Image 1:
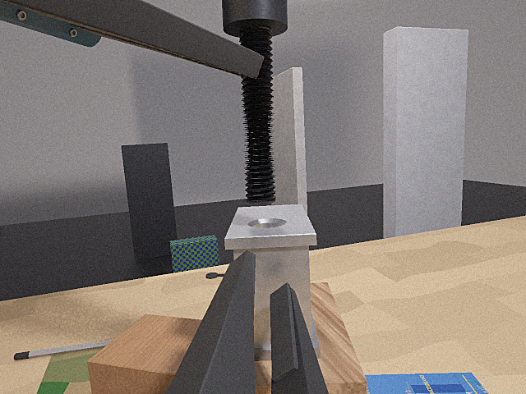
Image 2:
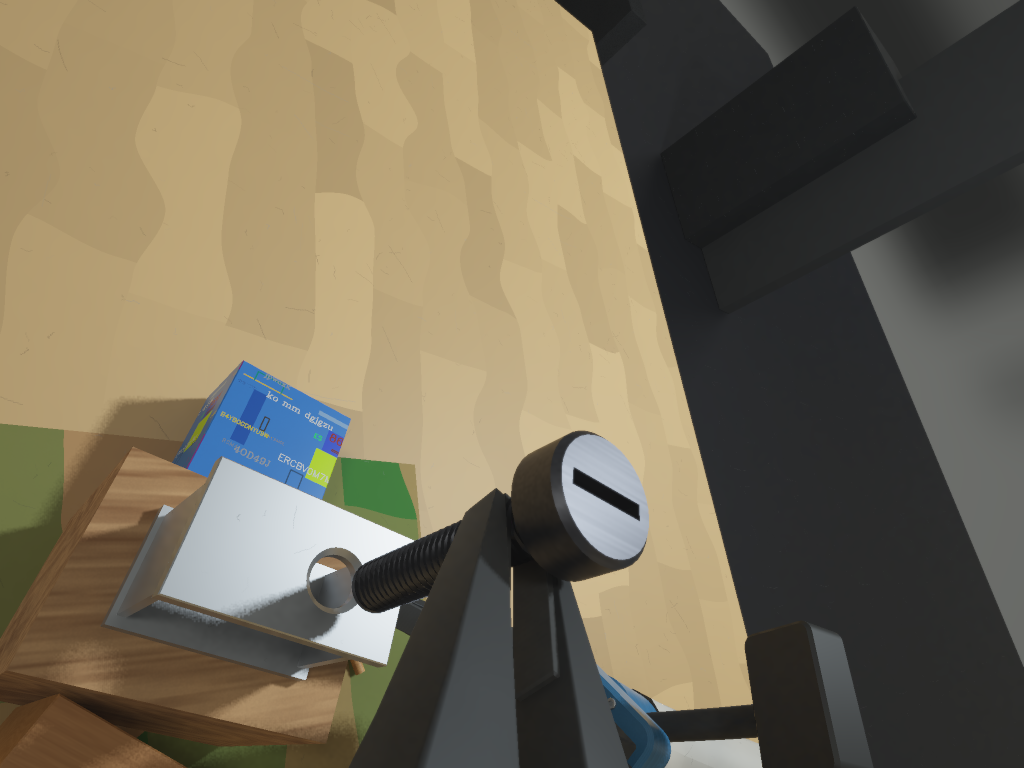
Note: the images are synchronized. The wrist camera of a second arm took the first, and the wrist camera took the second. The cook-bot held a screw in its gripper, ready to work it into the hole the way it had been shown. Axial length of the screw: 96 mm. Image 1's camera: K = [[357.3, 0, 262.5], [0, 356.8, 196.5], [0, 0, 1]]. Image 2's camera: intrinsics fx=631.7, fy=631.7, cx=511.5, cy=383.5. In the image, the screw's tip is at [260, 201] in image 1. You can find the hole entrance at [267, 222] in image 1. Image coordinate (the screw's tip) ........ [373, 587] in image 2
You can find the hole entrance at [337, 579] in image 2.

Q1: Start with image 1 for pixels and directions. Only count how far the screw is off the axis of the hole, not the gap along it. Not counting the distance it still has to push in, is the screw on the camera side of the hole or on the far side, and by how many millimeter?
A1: On the camera side, 6.6 mm.

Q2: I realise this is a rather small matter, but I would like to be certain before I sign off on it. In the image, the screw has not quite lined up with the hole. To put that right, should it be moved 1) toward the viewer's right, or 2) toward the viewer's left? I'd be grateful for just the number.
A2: 1

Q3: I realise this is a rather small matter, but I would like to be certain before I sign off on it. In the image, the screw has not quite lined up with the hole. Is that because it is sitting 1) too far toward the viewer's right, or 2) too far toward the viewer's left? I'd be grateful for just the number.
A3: 2

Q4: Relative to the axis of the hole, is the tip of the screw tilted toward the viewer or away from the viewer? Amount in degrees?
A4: Toward, 1°

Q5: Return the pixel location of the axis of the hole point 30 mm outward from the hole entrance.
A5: [264, 166]

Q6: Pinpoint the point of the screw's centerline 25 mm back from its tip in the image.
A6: [259, 152]

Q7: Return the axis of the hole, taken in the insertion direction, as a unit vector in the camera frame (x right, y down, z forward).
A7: [0.06, 0.98, 0.17]

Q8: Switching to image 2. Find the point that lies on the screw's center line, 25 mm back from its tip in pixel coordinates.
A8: [418, 569]

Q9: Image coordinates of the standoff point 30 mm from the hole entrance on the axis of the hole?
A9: [387, 561]

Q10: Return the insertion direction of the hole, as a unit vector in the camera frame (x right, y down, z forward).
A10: [-0.66, 0.38, 0.65]

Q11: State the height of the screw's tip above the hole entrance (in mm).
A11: 12.8 mm

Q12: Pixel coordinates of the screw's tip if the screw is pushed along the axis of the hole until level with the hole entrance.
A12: [352, 594]

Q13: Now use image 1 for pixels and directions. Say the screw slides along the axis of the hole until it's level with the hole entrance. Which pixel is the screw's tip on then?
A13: [262, 226]

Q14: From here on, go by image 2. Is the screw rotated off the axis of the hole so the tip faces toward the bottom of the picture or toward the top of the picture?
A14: Down

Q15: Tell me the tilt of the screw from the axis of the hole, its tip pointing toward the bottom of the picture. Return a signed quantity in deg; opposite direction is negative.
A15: +2
